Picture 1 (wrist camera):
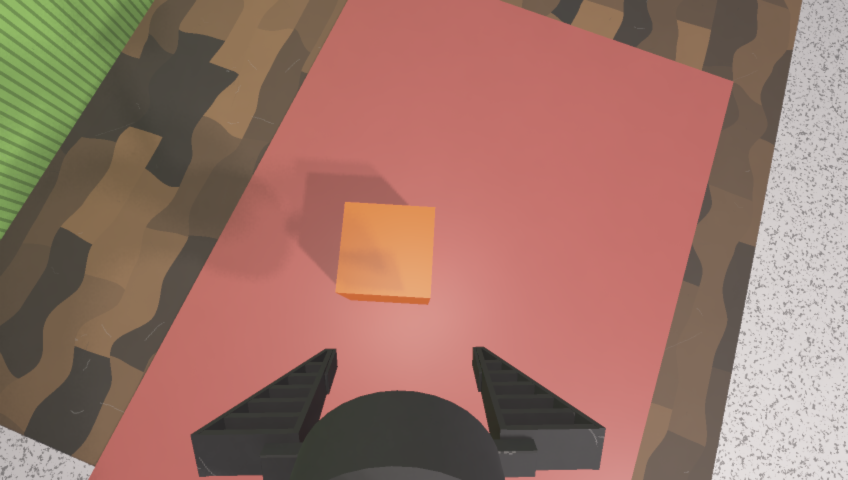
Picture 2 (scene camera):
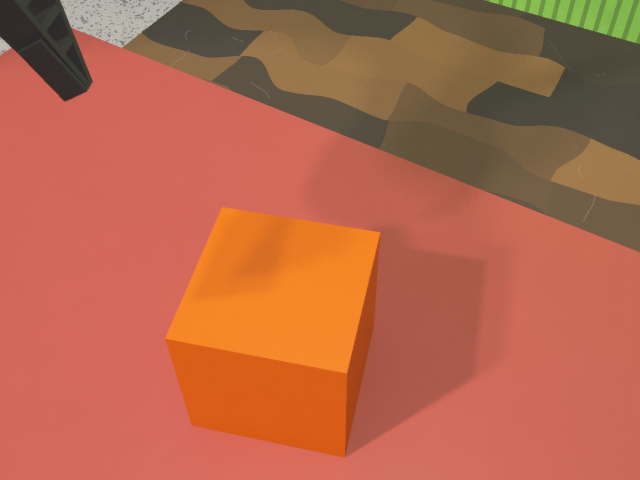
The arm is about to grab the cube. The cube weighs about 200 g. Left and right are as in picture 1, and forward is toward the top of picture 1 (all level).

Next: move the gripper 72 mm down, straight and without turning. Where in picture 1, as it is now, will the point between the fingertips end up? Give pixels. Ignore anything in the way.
[408, 350]

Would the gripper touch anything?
No.

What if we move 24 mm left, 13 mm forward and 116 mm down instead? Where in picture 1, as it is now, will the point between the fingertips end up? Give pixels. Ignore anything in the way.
[377, 330]

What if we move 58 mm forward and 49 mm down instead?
[408, 255]
